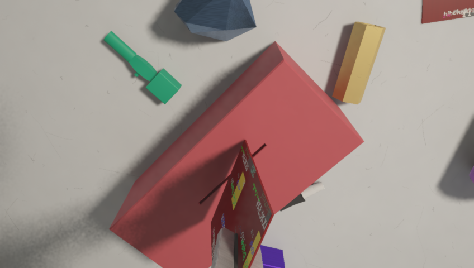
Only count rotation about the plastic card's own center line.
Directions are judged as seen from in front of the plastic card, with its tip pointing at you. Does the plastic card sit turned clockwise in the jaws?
Yes
